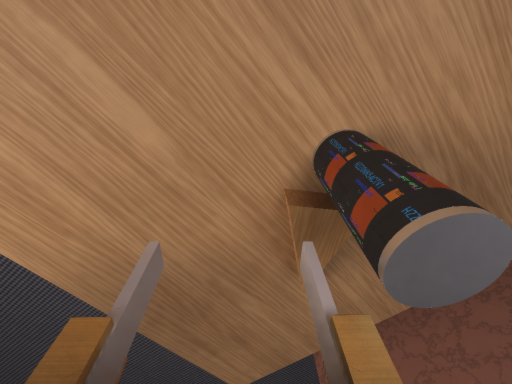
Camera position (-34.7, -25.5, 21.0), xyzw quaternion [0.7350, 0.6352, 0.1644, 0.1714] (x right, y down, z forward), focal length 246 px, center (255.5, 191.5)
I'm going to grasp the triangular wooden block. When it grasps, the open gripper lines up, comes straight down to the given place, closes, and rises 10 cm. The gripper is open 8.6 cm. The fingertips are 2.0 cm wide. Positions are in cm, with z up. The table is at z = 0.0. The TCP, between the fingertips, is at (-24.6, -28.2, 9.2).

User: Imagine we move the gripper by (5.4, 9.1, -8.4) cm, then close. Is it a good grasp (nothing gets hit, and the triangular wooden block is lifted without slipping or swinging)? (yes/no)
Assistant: no
